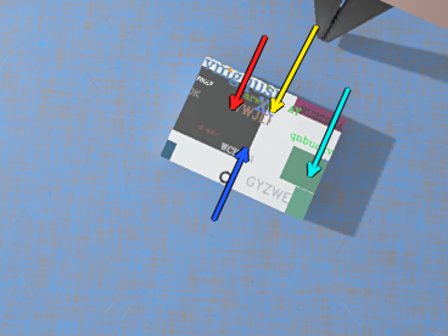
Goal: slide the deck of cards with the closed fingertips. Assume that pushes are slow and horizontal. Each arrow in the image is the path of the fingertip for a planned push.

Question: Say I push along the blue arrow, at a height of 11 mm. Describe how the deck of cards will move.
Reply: It slides along with almost no turn.
